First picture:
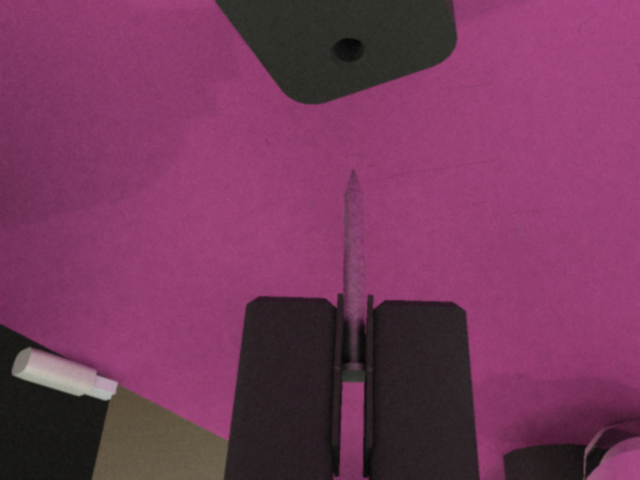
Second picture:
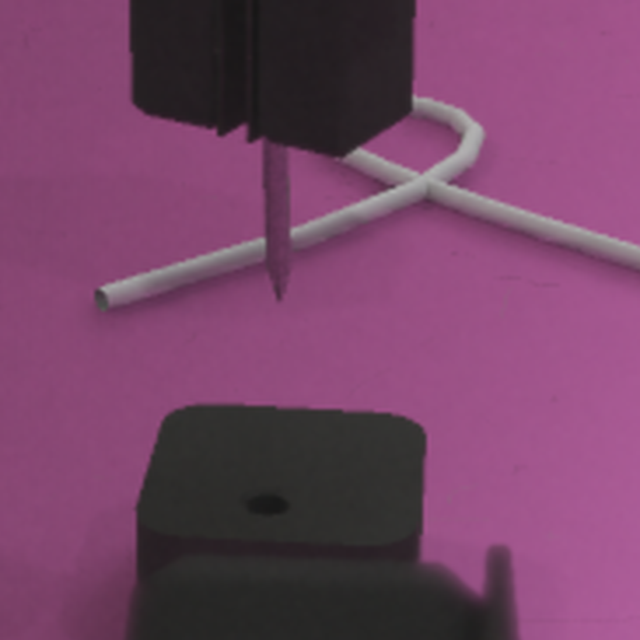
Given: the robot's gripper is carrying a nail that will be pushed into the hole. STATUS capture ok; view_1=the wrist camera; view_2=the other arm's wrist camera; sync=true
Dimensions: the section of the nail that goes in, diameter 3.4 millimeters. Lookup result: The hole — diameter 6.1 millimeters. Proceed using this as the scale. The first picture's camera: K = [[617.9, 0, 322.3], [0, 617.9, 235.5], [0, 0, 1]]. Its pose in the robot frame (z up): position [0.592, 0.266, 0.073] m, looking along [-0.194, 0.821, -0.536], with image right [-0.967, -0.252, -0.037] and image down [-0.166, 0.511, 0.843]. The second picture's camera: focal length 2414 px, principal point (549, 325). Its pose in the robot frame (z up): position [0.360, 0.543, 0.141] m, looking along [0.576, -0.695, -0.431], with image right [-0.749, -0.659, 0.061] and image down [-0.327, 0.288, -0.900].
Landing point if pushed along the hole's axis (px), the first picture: (355, 50)
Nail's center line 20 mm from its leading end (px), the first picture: (353, 278)
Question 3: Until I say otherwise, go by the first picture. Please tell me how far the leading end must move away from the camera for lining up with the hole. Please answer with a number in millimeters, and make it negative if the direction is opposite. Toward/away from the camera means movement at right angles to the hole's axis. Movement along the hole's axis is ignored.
0
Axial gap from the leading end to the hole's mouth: 30 mm
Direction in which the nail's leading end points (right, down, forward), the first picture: [0.02, -0.89, 0.45]
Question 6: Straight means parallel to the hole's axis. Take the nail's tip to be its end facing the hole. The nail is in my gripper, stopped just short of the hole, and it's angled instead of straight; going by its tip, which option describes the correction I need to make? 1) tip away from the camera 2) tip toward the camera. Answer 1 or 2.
1
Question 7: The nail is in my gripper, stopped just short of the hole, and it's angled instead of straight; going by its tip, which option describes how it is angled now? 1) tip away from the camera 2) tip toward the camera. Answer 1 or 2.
2
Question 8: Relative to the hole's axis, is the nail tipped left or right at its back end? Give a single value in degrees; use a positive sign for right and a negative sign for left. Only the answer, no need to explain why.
0.8
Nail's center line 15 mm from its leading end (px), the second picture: (276, 199)
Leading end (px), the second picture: (280, 301)
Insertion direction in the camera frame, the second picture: [-0.06, 0.90, 0.43]
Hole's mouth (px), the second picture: (267, 500)
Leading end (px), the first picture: (353, 170)
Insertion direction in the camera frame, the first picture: [0.04, -0.84, 0.54]
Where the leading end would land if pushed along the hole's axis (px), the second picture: (277, 501)
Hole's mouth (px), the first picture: (349, 52)
